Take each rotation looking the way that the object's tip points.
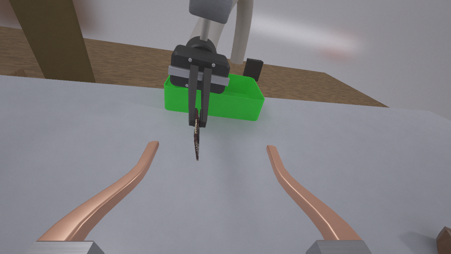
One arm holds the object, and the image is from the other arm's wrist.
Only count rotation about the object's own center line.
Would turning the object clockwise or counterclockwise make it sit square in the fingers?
counterclockwise
